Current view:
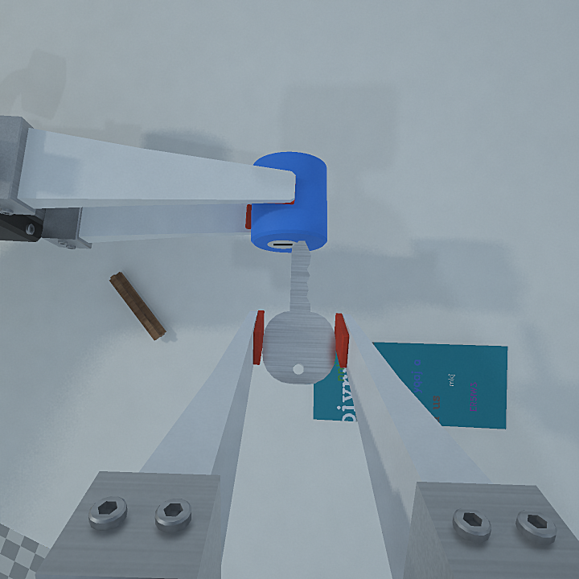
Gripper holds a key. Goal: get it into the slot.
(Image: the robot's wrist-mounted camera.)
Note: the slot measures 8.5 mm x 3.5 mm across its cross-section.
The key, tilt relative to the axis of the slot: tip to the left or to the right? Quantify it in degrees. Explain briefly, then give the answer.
Tip at (301, 242)
50 mm back along its center line: (298, 369)
If it were straight, that would be at (301, 370)
The difference has a component of 3.5 px to the left
At about 2.7 px/mm, that's 3.5 / 2.7 = 1.3 mm
Its rear end leans asin(1.3 / 50) = 1° that way, so its tip points to the right
Final answer: 1 deg right
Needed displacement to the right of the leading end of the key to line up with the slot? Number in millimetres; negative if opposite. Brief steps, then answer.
Tip at (301, 242), slot at (282, 244)
Gap along the axis ≈ 4.2 mm
Pushed straight in, it lands at (301, 231)
Its miss has a component of 18.8 px to the right
Scale that way ≈ 2.39 px/mm
Offset = 18.8 / 2.39 = 7.9 mm
Final answer: -7.9
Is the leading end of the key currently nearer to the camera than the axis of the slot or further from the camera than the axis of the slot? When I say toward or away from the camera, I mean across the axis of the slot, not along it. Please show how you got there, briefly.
Tip at (301, 242), slot at (282, 244)
Gap along the axis ≈ 4.2 mm
Pushed straight in, it lands at (301, 231)
Its miss has a component of 12.8 px nearer to the camera
Scale that way ≈ 0.68 px/mm
Offset = 12.8 / 0.68 = 18.8 mm
Final answer: Nearer
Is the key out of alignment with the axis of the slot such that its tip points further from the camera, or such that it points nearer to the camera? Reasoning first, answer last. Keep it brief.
If it were straight, the key would be seen about 74° from end-on
It's seen about 68° from end-on
Its rear end leans 74 - 68 = 6° nearer to the camera, so its tip points further from the camera
Final answer: Further
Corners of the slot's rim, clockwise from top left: (273, 243), (292, 243), (292, 245), (273, 245)
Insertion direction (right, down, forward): [0.01, -0.99, 0.17]
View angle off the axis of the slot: 74 deg
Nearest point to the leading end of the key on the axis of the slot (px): (282, 253)
